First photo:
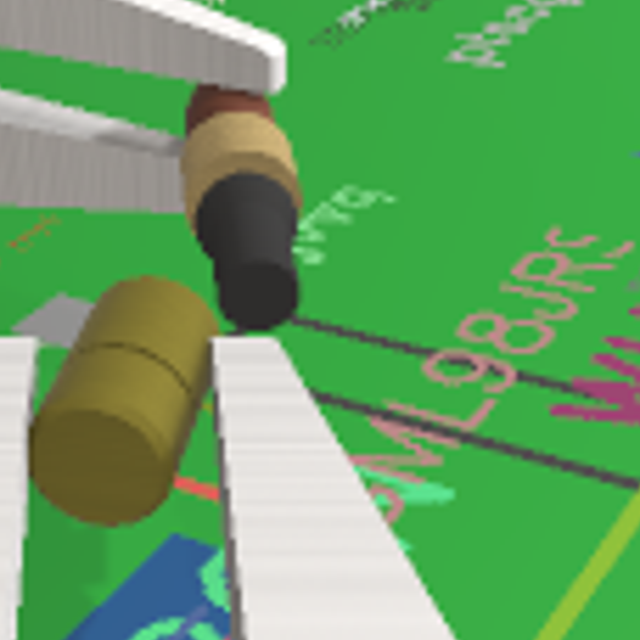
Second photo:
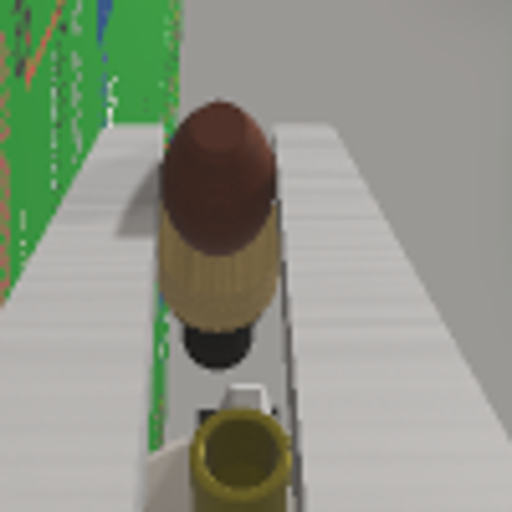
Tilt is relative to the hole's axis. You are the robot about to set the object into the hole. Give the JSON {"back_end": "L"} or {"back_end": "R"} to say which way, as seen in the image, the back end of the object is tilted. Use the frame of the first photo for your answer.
{"back_end": "L"}

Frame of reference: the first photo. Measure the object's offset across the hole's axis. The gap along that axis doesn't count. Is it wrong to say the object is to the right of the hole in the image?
No

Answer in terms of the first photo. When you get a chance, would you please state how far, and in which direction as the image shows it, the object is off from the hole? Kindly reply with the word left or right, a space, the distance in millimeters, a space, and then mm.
right 8.8 mm
